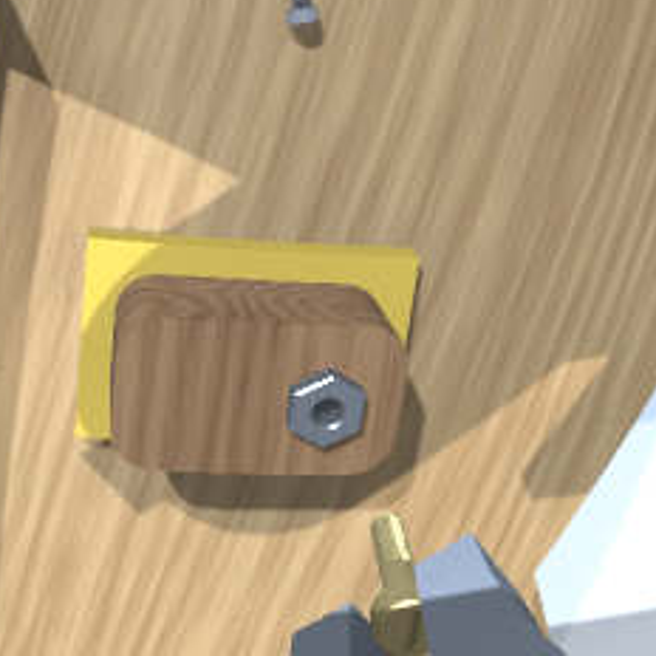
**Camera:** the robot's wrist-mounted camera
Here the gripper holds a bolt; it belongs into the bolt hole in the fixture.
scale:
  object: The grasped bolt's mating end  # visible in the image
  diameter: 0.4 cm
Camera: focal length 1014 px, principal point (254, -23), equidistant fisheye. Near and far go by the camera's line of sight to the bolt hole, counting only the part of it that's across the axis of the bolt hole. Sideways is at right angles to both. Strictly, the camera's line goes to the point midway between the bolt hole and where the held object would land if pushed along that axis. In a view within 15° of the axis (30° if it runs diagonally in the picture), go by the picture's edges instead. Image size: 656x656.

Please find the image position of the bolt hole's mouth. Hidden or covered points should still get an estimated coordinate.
(328, 414)

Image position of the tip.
(386, 525)

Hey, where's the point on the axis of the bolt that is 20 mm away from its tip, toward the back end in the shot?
(410, 623)

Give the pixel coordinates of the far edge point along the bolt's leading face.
(392, 538)

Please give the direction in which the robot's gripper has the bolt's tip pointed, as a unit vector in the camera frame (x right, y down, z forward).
[0.00, 0.00, 1.00]

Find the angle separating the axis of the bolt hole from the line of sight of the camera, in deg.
32°

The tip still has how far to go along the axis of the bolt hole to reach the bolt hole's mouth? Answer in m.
0.0280 m

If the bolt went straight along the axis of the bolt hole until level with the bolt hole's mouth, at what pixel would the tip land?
(337, 414)

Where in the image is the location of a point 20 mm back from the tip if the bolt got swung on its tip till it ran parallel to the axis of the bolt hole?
(435, 632)

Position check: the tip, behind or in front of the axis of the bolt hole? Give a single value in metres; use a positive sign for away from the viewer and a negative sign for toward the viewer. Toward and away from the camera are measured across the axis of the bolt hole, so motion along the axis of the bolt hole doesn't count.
0.0006

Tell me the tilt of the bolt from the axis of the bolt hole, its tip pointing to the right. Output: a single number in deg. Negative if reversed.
5

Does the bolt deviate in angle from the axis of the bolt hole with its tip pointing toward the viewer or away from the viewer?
away

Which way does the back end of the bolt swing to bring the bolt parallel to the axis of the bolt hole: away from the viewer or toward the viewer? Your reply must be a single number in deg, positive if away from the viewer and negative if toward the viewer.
7
